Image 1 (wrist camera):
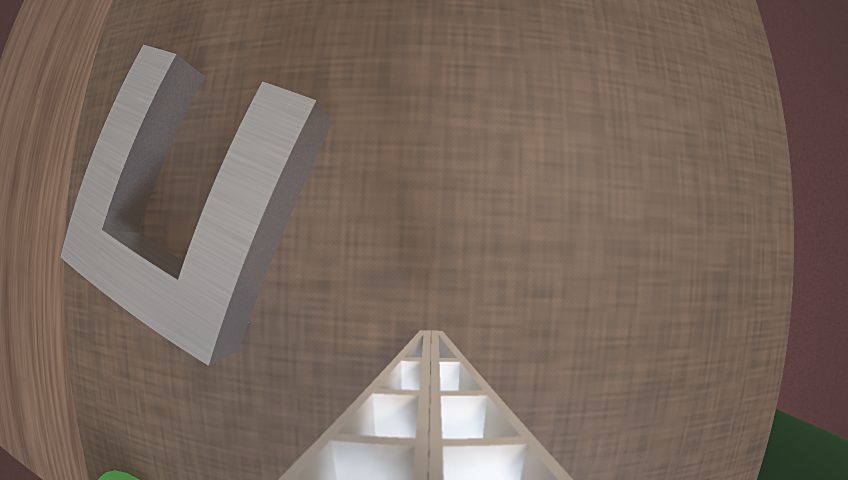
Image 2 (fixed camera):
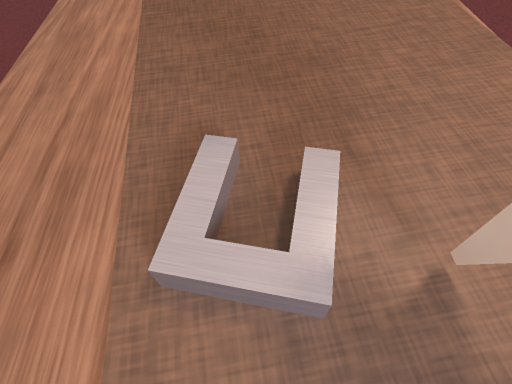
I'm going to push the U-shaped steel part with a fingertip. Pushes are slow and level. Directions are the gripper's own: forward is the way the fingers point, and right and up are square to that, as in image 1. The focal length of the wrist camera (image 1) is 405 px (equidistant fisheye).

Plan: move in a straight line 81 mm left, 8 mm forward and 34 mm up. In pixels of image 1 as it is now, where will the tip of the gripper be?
[219, 236]

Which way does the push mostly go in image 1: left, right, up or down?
left

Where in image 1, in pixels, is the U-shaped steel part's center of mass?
[170, 208]

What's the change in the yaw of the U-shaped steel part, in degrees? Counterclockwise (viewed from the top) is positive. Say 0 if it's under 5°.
0

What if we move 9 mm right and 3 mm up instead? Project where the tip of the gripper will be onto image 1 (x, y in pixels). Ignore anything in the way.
[455, 333]
